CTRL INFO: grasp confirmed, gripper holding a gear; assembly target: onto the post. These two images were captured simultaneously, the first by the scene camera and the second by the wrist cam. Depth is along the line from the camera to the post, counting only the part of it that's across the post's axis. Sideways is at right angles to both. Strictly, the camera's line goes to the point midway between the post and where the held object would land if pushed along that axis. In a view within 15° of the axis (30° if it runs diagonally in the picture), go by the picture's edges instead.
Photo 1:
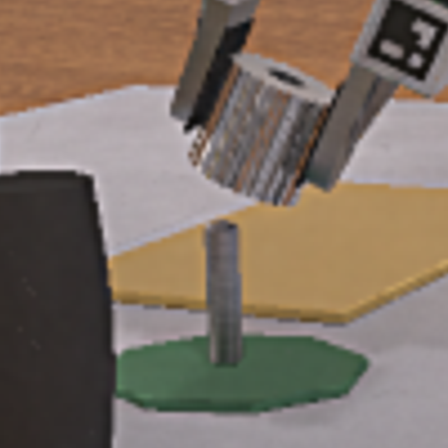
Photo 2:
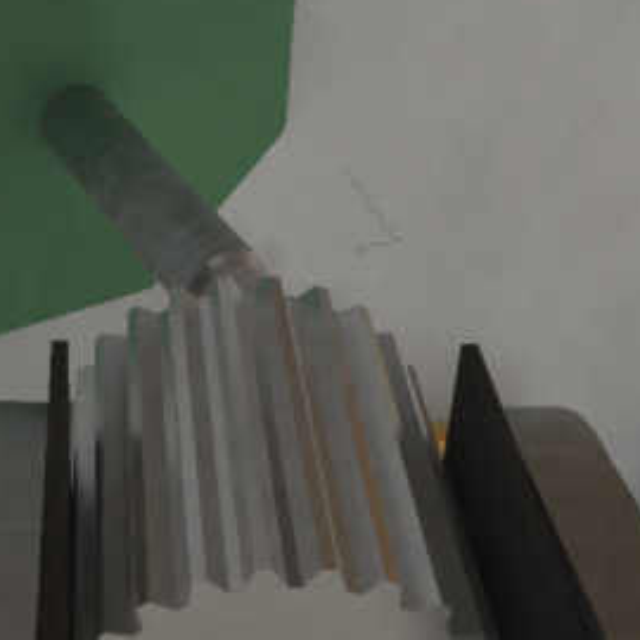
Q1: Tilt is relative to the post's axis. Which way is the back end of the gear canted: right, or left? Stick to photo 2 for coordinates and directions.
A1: It's canted left.
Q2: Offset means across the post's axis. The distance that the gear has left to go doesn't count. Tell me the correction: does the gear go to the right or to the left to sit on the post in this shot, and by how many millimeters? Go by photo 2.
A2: To the right, 4.7 millimeters
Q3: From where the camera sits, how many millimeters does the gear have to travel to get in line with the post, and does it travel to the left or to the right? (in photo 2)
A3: 4.7 mm, to the right
